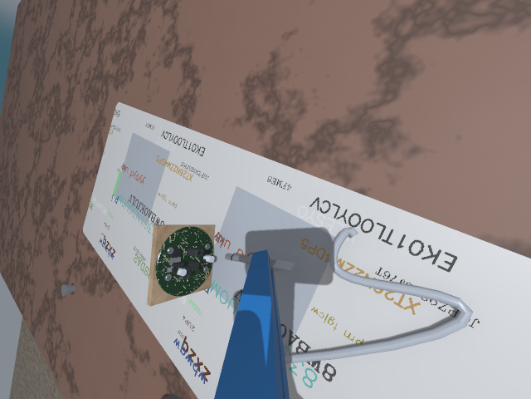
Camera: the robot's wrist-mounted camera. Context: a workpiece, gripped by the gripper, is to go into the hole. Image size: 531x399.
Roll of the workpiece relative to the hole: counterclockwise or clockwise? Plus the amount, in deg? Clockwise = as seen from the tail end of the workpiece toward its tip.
Can't tell exactly from this view: somewhere between 10° counterclockwise and 61° counterclockwise. A closer look or another angle would help.
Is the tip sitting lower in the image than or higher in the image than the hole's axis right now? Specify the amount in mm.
higher, 2.1 mm
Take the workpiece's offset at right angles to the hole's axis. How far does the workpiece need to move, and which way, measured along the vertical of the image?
2.1 mm toward the bottom
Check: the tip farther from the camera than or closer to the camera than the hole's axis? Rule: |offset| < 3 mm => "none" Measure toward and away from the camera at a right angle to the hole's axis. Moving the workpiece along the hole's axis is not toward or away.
none
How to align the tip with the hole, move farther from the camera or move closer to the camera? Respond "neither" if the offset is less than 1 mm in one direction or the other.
closer
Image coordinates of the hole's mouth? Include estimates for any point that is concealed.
[199, 253]
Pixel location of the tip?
[226, 255]
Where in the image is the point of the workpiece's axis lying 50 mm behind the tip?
[280, 266]
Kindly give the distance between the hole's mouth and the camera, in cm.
21.1 cm
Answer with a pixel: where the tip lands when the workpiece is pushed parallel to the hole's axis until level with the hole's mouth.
[202, 250]
